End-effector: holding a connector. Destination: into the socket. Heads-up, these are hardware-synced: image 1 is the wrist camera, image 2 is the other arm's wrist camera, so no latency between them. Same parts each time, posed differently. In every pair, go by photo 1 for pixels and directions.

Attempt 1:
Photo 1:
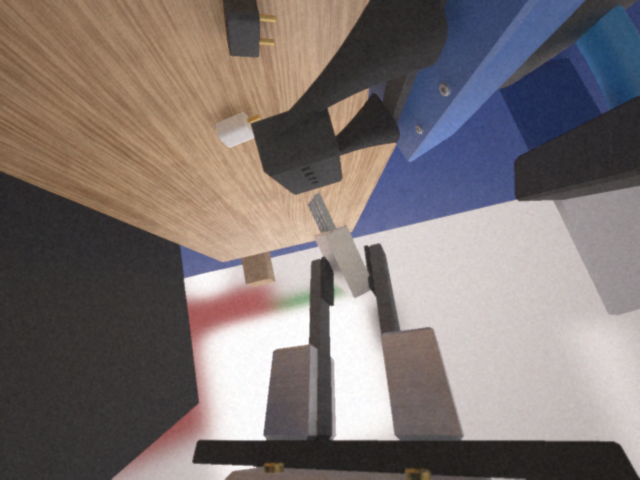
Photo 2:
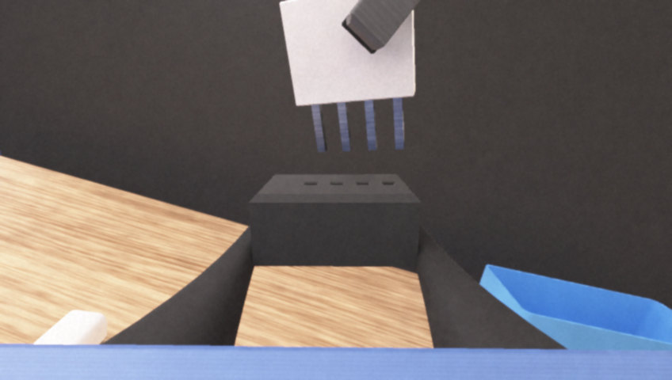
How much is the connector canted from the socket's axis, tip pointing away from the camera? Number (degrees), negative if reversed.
-5.6
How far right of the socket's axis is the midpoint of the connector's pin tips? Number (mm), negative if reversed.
-1.8
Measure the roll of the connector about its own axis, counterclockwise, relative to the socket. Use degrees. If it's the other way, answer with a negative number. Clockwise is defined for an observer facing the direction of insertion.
-14.7
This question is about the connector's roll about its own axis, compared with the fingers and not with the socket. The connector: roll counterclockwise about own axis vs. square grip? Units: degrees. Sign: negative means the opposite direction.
-28.4
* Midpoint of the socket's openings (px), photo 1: (310, 176)
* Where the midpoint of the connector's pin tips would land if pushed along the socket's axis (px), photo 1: (306, 176)
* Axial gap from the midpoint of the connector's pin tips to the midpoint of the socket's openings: 10.3 mm

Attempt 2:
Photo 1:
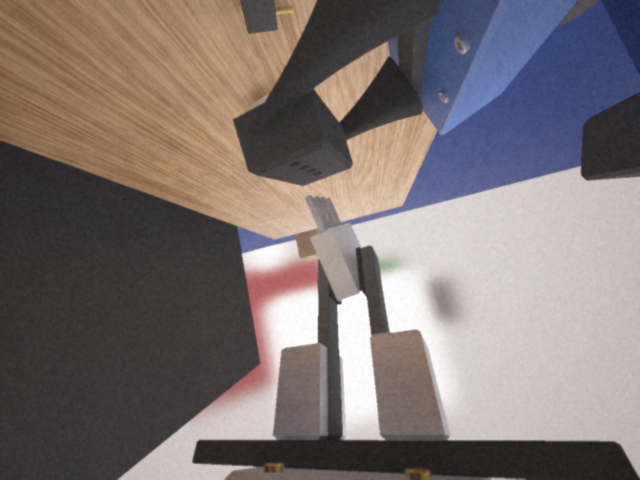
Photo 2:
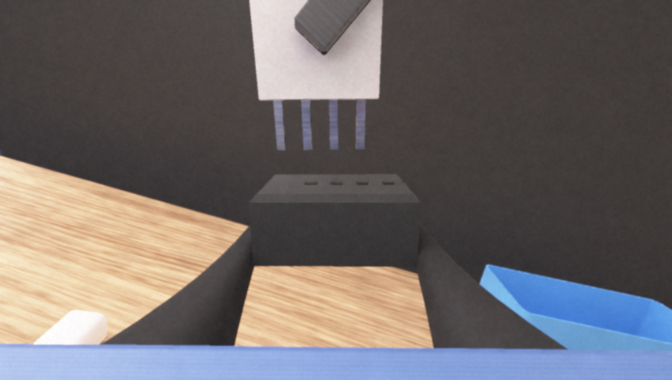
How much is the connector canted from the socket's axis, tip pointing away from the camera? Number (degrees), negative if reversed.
2.3
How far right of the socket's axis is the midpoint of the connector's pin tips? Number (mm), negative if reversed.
1.2
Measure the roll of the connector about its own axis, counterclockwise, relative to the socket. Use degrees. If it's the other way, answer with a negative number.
1.1
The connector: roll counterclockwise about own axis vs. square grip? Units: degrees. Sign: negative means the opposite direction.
1.1
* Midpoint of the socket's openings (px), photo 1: (307, 169)
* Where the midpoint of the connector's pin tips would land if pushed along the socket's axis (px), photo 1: (311, 174)
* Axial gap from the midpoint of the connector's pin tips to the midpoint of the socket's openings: 10.5 mm

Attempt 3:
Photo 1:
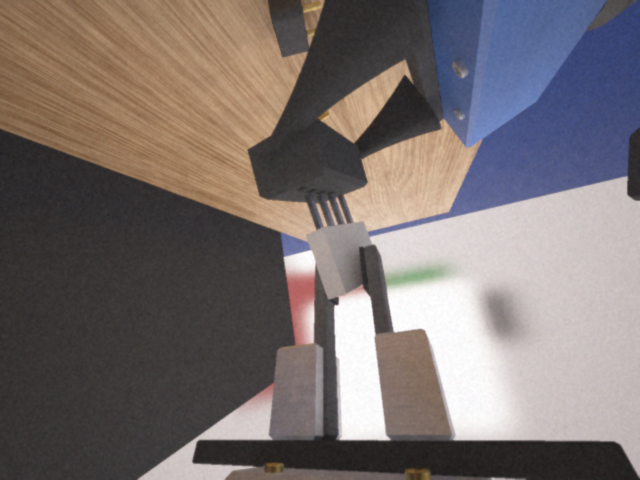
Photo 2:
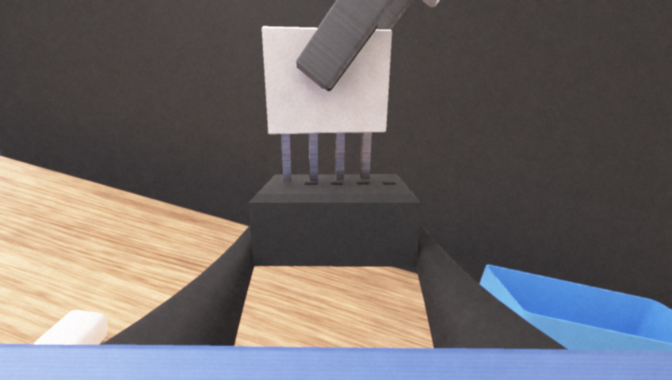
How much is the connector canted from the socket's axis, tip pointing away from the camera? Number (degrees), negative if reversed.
3.1
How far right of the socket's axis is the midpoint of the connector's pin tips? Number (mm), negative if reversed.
3.2
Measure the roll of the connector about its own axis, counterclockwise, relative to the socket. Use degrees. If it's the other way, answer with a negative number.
9.1
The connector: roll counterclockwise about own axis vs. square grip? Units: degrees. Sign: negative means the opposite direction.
18.3
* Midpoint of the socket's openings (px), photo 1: (317, 191)
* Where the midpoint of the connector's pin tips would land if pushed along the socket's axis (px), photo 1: (325, 192)
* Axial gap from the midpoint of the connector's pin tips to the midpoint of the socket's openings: 1.2 mm

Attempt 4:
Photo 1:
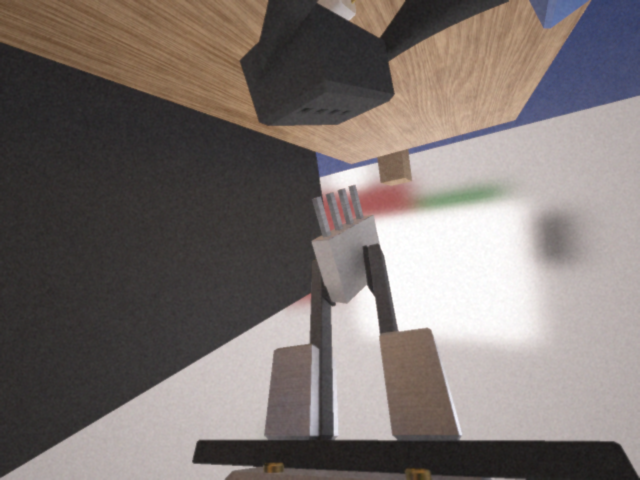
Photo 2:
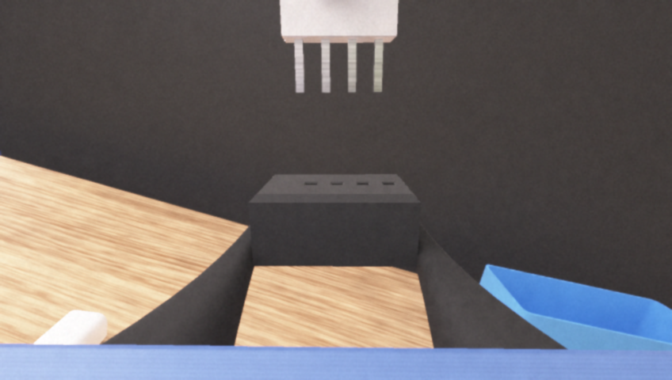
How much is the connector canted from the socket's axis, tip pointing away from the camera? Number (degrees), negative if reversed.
0.0
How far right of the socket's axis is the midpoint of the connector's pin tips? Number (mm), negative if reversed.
-4.4
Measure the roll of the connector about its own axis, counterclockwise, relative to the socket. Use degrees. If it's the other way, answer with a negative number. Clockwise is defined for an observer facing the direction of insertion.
2.6
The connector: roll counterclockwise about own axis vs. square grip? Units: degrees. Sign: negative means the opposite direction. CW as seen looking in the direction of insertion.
25.4
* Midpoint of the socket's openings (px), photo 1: (327, 111)
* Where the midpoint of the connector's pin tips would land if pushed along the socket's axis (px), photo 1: (316, 120)
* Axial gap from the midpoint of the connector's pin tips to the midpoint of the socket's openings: 27.3 mm

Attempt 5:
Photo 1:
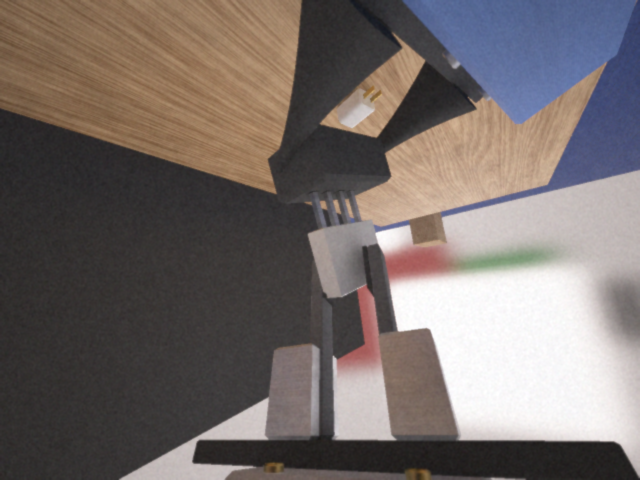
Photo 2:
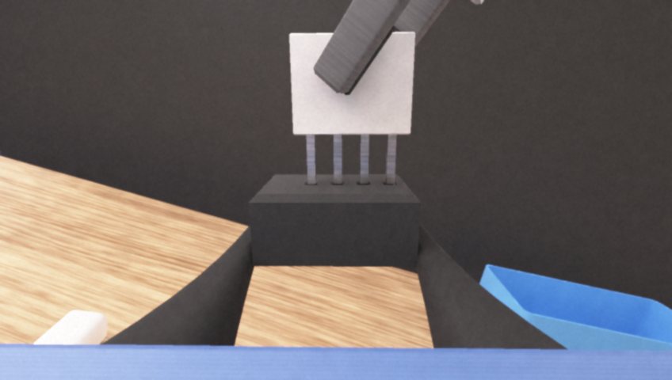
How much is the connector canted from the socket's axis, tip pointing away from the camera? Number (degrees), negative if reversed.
-0.1
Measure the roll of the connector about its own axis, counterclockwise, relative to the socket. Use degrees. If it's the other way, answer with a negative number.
0.0
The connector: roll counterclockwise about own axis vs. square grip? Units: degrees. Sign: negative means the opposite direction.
25.8
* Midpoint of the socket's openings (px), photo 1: (332, 191)
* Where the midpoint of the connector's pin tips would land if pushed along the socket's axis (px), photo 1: (332, 191)
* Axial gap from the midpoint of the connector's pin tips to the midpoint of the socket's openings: 0.2 mm

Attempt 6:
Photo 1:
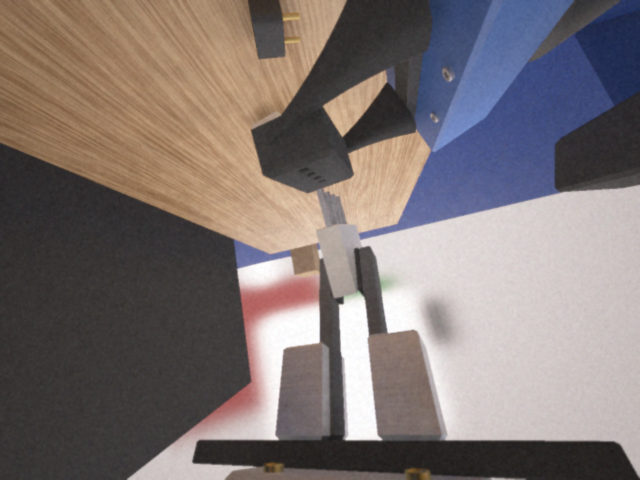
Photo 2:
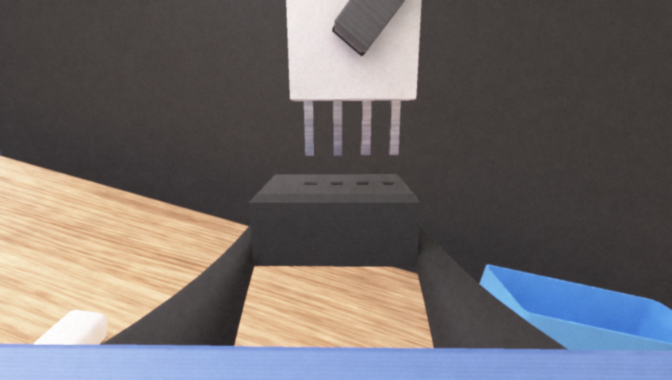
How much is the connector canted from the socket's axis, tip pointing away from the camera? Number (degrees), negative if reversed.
0.0
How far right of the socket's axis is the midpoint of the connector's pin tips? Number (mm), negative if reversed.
4.4
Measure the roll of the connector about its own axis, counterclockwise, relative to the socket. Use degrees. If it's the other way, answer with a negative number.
2.2
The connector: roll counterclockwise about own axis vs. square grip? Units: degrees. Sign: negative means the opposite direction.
0.0
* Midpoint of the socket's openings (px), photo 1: (313, 176)
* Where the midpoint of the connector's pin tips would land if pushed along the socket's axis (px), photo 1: (323, 172)
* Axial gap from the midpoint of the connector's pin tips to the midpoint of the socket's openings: 9.6 mm
